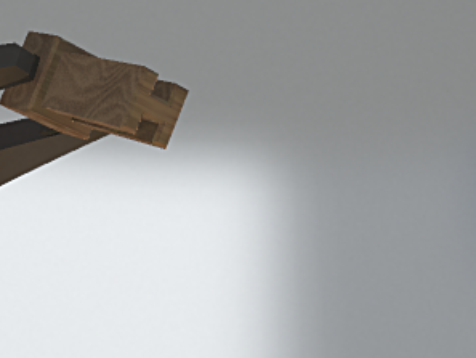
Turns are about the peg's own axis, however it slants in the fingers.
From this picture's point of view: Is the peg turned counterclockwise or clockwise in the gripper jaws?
Counterclockwise
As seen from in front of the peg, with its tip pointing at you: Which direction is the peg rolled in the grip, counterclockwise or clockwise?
Counterclockwise
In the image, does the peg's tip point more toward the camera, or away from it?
Toward
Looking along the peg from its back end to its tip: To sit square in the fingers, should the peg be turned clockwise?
No
